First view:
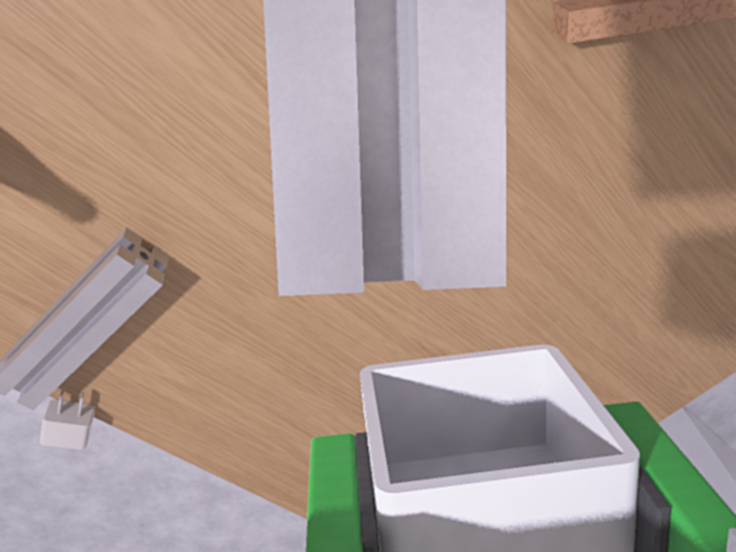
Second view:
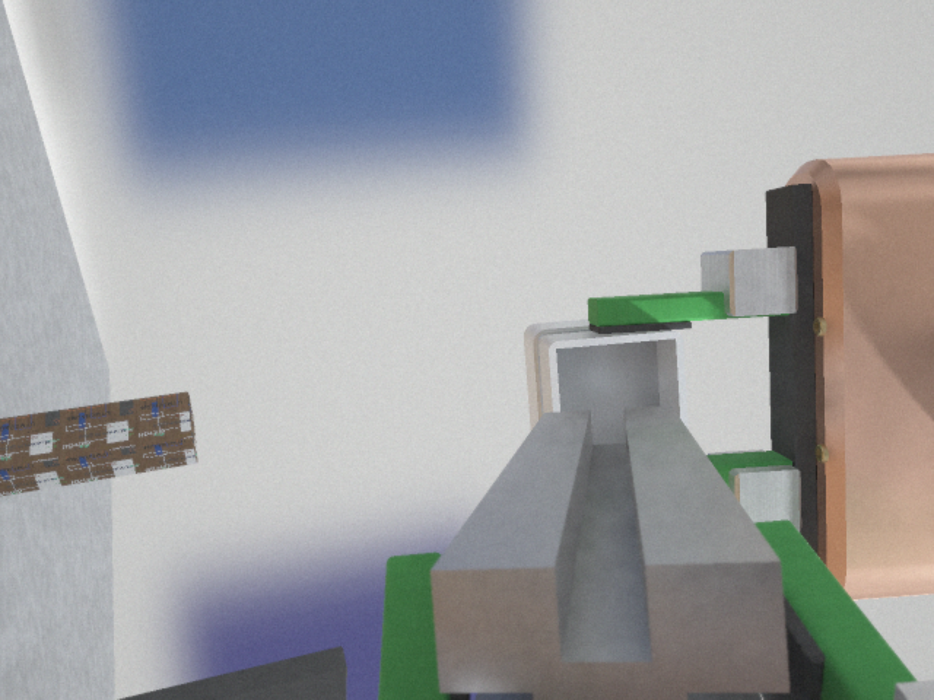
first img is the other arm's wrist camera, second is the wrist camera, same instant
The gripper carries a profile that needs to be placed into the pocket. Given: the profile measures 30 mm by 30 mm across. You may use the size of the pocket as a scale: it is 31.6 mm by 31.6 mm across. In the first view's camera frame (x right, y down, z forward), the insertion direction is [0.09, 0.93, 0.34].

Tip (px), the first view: (383, 275)
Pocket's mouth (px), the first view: (480, 406)
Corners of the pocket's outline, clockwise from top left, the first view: (370, 370), (546, 349), (625, 454), (390, 484)
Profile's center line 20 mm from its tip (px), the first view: (379, 143)
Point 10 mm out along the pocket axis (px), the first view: (477, 348)
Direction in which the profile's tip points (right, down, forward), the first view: [0.03, 0.99, 0.14]
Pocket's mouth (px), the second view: (619, 403)
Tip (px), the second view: (611, 471)
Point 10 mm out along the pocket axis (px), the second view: (628, 409)
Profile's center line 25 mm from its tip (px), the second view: (611, 492)
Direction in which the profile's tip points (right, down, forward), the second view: [0.17, -0.04, 0.98]
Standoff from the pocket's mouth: 20.6 mm
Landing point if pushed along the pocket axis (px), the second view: (594, 452)
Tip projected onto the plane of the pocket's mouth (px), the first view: (394, 392)

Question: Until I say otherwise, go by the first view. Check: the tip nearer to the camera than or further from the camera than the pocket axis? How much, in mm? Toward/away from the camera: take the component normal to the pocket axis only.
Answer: 5.7 mm further

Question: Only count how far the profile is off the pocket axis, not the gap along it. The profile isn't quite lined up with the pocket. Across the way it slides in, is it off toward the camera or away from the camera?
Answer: away

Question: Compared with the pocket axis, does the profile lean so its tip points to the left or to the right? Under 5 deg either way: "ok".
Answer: ok

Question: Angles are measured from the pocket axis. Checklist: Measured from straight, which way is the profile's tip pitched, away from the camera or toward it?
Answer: The tip is pitched 12° toward the camera.

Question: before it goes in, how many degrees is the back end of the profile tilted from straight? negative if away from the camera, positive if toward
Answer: -12°

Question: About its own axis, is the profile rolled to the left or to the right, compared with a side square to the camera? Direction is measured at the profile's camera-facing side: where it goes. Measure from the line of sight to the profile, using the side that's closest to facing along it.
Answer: Right
